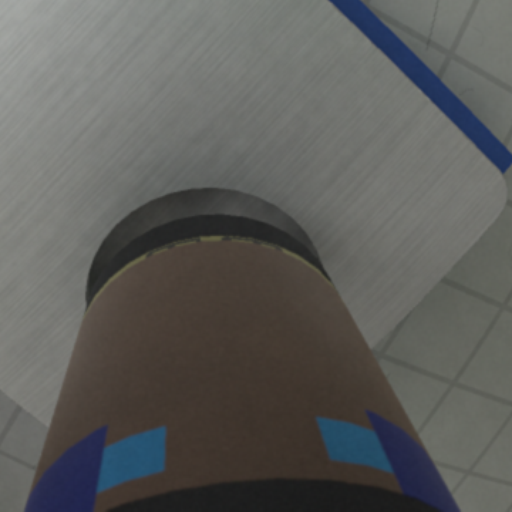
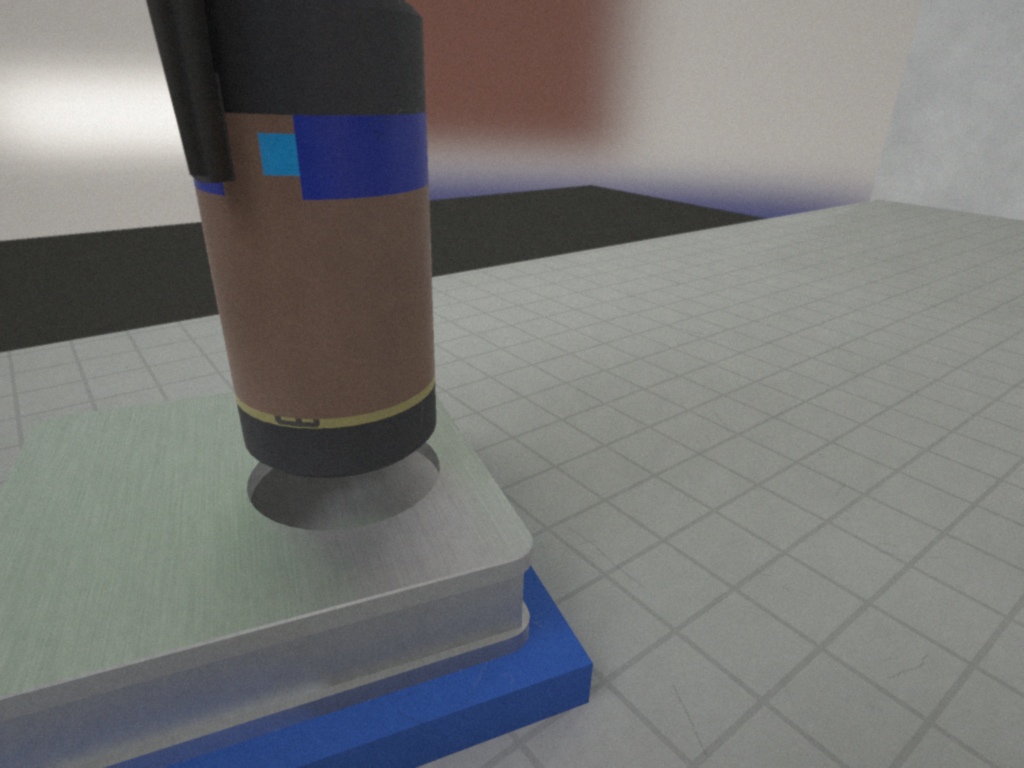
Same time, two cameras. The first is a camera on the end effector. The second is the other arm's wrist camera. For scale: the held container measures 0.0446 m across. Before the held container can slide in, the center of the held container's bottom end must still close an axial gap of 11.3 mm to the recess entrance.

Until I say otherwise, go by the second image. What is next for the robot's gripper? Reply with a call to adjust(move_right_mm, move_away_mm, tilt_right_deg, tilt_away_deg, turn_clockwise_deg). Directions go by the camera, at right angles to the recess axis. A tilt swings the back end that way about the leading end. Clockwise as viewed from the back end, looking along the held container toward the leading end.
adjust(-0.5, -0.3, 0, 0, 0)
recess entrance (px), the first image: (206, 302)
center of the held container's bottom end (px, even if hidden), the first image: (212, 328)
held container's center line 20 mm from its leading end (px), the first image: (218, 385)
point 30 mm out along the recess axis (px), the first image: (214, 380)
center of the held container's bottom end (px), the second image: (344, 430)
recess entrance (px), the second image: (346, 470)
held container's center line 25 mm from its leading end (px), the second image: (333, 333)
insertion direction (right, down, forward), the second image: [-0.03, 0.90, 0.44]
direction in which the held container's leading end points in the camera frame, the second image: [-0.03, 0.90, 0.44]
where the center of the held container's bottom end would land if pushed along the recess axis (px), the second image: (348, 469)
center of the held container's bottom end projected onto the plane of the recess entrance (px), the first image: (209, 302)
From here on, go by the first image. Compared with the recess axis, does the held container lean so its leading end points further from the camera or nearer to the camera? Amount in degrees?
0.0°
